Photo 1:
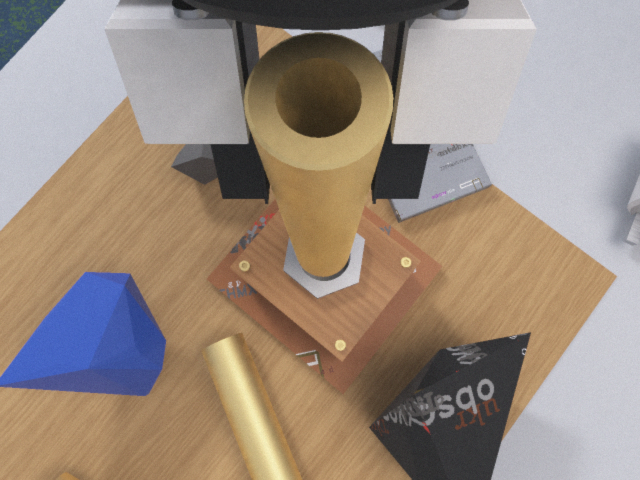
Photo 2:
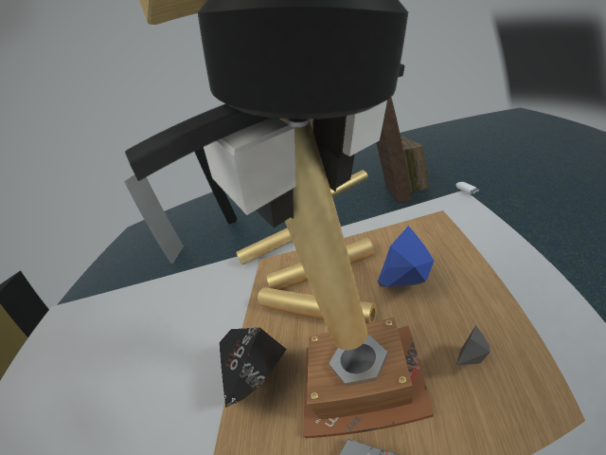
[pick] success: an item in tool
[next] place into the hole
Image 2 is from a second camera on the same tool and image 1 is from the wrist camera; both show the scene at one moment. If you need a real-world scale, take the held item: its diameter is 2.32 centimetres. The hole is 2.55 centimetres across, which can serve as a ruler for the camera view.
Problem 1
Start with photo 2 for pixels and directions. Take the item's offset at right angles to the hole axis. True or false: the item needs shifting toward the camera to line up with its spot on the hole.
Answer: True

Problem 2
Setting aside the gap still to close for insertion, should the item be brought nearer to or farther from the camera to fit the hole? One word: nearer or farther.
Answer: nearer

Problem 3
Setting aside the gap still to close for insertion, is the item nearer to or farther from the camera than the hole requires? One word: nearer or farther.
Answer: farther
